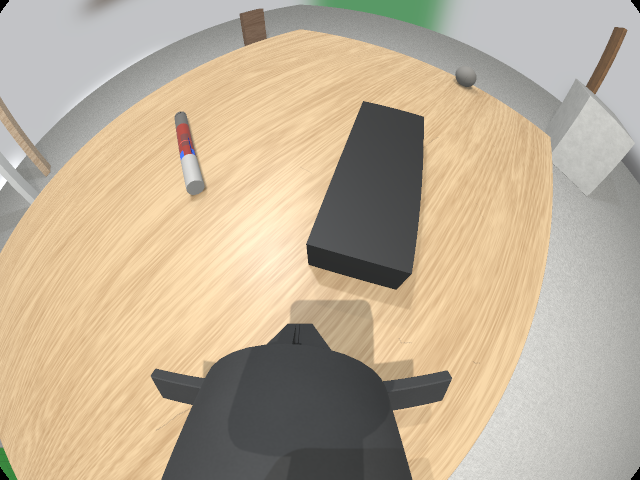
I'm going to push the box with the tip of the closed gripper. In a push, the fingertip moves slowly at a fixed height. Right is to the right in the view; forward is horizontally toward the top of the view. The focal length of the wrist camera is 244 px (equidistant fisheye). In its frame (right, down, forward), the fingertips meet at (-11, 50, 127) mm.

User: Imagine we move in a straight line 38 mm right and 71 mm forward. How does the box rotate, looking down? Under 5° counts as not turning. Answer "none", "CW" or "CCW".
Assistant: none
